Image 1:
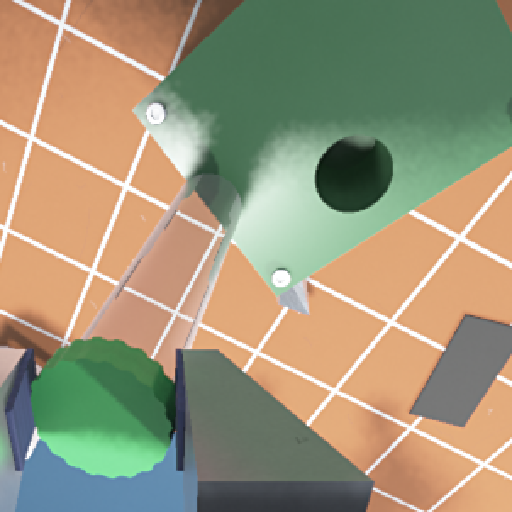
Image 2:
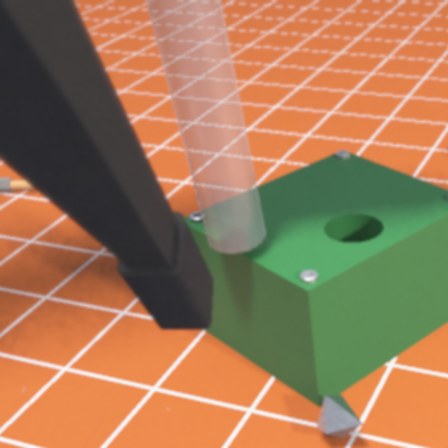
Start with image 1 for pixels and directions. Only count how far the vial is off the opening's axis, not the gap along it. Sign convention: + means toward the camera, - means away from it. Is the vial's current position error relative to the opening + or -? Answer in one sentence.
The error is -.
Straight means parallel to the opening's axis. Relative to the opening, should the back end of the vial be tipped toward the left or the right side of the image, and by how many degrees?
Toward the right side, 3 degrees
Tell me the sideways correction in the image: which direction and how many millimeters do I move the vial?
Right, 43.3 mm
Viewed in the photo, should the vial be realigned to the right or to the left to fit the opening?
Right
